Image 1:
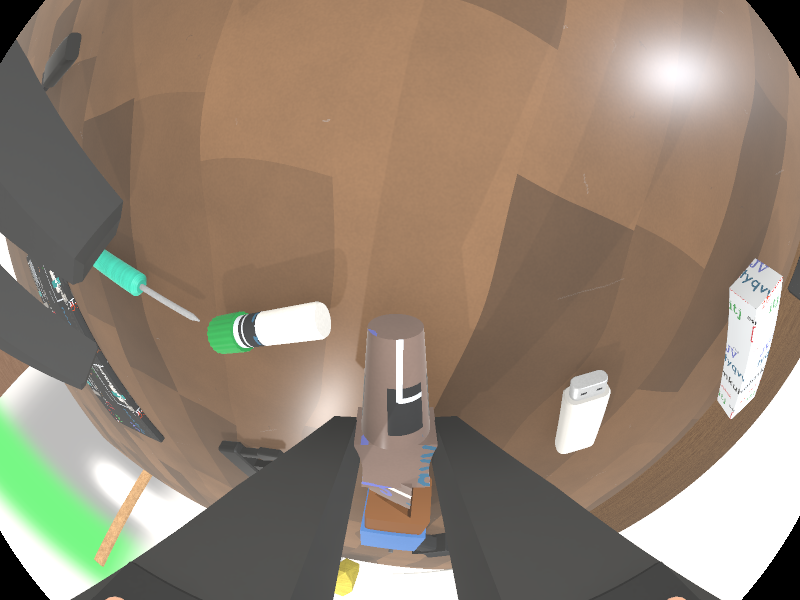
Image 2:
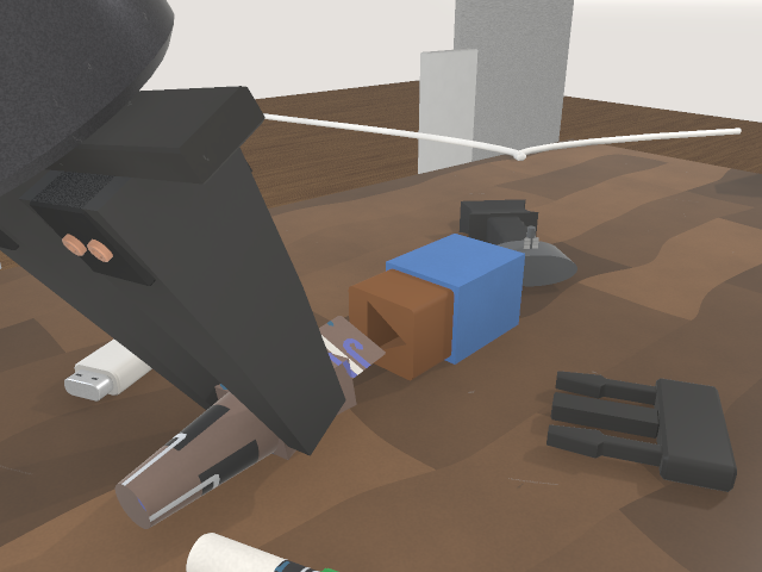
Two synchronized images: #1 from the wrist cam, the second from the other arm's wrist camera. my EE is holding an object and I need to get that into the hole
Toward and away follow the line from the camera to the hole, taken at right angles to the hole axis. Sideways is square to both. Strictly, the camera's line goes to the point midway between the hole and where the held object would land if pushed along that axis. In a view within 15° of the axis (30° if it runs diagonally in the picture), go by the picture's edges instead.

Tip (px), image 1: (395, 490)
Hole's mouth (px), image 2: (380, 332)
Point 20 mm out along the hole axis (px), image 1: (404, 481)
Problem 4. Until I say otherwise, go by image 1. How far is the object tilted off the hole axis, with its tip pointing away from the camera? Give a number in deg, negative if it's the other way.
-3
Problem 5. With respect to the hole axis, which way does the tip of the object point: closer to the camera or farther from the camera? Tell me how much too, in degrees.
3° closer
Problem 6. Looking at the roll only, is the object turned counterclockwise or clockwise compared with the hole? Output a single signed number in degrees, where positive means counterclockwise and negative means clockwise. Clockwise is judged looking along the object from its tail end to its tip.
6
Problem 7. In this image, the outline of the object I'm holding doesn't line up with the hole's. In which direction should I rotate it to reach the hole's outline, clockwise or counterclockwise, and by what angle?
Clockwise, 6°.
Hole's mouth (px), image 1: (399, 497)
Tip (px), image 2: (358, 345)
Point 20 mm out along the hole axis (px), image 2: (335, 355)
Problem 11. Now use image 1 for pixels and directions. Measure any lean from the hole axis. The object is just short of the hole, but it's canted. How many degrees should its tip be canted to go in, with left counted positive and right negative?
+6°
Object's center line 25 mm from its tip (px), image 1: (395, 460)
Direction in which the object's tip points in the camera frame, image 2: [0.61, -0.39, 0.69]
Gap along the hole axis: 13 mm
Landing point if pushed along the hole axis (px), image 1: (393, 500)
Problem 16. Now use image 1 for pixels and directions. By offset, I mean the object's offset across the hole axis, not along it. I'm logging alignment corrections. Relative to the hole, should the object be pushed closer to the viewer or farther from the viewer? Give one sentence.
It should be pushed farther from the viewer.
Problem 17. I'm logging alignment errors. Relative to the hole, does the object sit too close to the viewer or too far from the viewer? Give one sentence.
It sits too close to the viewer.
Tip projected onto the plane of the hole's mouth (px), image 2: (386, 330)
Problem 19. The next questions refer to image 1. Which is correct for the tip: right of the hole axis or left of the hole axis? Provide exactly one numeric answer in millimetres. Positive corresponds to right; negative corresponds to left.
-3
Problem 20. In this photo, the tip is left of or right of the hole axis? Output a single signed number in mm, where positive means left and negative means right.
3
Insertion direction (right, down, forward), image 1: [-0.09, 0.87, 0.49]
